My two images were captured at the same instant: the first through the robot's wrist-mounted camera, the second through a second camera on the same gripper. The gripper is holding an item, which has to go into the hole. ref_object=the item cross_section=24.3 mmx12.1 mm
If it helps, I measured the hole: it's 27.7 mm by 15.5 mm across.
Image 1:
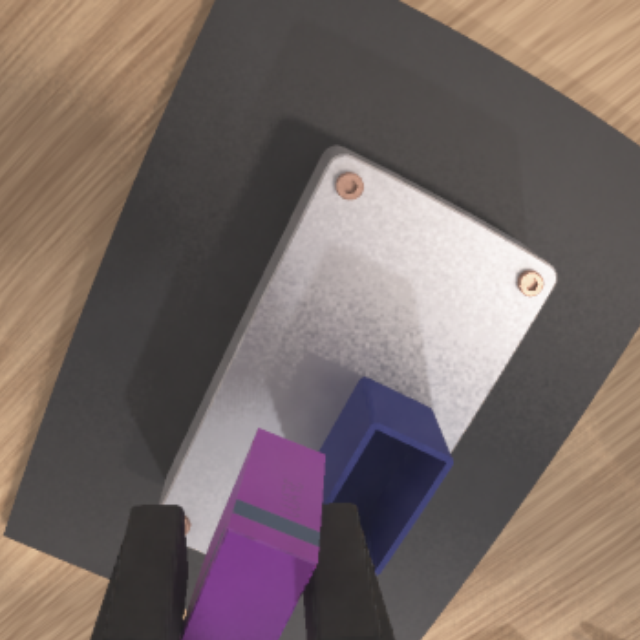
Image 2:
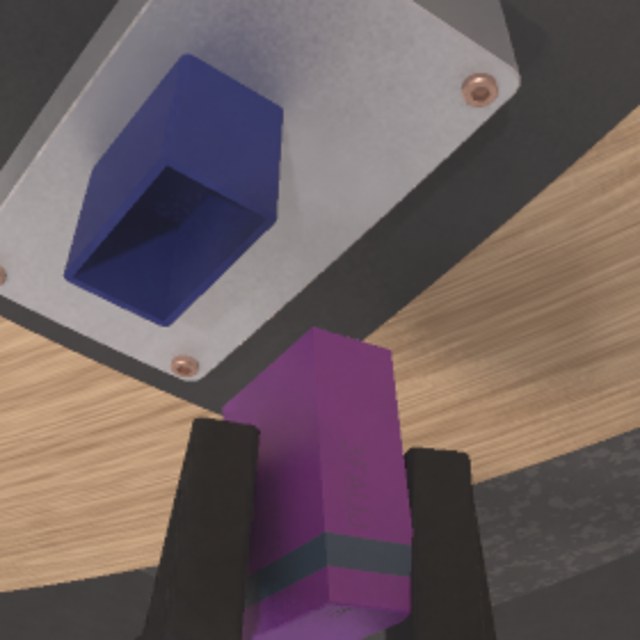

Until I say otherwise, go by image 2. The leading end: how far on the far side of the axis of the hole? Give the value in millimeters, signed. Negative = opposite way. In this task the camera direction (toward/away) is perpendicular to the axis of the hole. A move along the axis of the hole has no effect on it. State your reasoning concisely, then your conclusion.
Image 2: leading end at (303, 379), hole at (164, 250)
Image 1: leading end at (265, 500), hole at (376, 503)
Let g be the gap along the axis, d the offset away from image 2's camera, and s the offset to the right in image 2
s ≈ 20.5 mm
In image 2 it looks 14.4 mm out along the axis: 0.74 g + 0.67 d - 0.07 s = 14.4
In image 1 it looks -4.1 mm out along the axis: 0.52 g - 0.84 d - 0.14 s = -4.1
Solving: g = 12.9 mm, d = 9.4 mm
Answer: 9.4
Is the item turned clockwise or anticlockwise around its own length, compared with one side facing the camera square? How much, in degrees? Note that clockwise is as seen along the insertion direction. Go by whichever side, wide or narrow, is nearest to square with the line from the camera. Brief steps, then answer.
Across its leading end, its midline runs from (264, 368) to (340, 389)
Square to the camera, that would run from (258, 380) to (347, 377)
So it's rolled about 33° clockwise
Answer: 33° clockwise
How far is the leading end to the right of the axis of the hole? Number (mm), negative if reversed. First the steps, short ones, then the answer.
Leading end at (303, 379), hole at (164, 250)
Gap along the axis ≈ 12.9 mm
Pushed straight in, it lands at (304, 308)
Its miss has a component of 144.9 px to the right
Scale that way ≈ 7.08 px/mm
Offset = 144.9 / 7.08 = 20.5 mm
Answer: 20.5
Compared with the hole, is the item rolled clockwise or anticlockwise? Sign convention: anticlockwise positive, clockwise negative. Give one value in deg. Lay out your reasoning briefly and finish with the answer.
Across its leading end, its midline runs from (264, 368) to (340, 389)
Matched to the hole, that would run from (266, 367) to (338, 390)
So it's rolled about 4° anticlockwise
Answer: 4
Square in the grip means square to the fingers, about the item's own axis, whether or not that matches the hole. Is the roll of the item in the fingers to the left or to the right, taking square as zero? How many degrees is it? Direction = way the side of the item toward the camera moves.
22° right
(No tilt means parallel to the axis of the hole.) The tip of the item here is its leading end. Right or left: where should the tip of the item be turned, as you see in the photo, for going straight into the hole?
right
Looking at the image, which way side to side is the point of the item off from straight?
Left
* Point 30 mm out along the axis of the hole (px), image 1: (393, 599)
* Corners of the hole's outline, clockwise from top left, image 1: (376, 429), (446, 462), (375, 570), (307, 542)
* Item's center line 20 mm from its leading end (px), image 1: (252, 557)
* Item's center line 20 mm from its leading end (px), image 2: (310, 512)
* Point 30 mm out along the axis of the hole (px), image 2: (135, 431)
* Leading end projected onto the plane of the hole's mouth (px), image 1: (267, 465)
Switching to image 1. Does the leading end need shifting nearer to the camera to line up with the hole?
No
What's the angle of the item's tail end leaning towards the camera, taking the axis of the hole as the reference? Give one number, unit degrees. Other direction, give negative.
5
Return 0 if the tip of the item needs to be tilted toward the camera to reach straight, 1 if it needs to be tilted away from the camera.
0
